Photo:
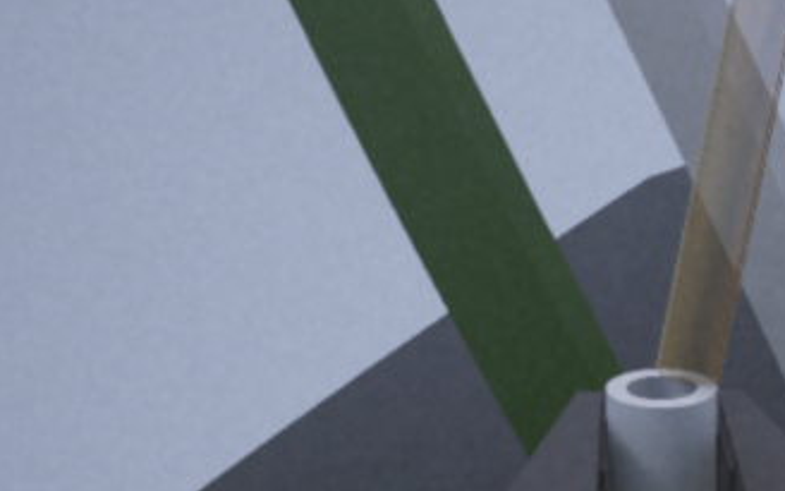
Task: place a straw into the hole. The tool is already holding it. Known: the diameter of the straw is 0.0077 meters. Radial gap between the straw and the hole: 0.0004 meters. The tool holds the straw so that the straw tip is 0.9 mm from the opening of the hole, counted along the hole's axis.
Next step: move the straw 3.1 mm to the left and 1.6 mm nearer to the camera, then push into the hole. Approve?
Not yet. Tilt the straw's back end 11 deg to the left and 3 deg nearer to the camera, pivoting on its tip. Then make that move, and slide it straight in.
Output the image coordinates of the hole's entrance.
(661, 387)
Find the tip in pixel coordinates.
(687, 375)
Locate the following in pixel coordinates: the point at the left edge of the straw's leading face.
(655, 369)
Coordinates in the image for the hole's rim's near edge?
(661, 400)
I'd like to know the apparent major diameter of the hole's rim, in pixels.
72
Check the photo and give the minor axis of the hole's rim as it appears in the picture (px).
25
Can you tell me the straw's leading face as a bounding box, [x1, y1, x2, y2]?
[655, 365, 719, 386]
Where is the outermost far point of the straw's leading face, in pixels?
(686, 366)
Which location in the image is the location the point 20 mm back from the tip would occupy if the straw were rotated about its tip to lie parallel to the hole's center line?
(688, 209)
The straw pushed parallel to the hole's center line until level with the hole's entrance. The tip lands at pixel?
(687, 382)
